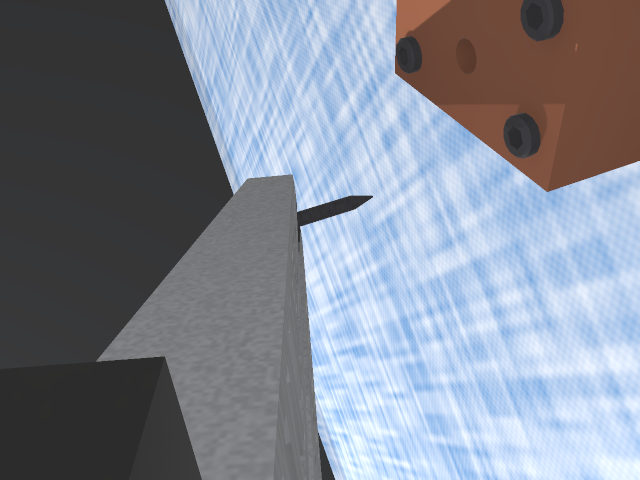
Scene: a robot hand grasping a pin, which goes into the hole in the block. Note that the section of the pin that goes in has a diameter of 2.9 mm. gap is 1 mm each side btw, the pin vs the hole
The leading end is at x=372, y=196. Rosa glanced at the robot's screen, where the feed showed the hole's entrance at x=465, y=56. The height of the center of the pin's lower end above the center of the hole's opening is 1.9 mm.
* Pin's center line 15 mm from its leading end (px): x=302, y=217
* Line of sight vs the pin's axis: 68°
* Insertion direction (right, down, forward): [0.91, -0.29, 0.29]
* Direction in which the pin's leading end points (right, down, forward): [0.91, -0.29, 0.29]
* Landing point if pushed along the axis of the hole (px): x=381, y=193
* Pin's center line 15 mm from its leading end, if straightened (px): x=302, y=217
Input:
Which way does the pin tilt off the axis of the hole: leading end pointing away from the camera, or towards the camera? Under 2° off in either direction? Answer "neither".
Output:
neither
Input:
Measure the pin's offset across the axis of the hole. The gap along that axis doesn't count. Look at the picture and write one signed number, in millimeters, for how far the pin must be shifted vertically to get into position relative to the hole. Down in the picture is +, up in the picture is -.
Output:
-17.5 mm
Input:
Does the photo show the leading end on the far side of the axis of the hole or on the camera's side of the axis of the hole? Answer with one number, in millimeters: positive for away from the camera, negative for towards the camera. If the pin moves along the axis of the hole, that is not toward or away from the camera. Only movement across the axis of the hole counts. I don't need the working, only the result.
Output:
41.1
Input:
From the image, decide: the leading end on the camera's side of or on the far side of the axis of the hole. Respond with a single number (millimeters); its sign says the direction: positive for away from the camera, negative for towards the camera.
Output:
41.1
